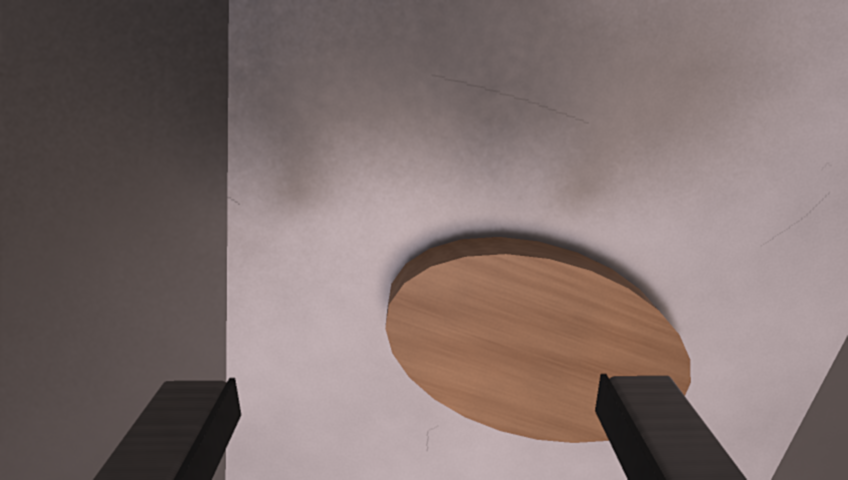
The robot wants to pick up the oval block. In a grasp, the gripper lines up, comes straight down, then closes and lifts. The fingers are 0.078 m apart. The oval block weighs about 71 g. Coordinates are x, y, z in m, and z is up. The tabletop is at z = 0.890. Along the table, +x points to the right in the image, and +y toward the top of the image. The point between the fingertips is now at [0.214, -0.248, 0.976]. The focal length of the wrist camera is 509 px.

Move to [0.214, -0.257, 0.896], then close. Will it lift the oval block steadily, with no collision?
No
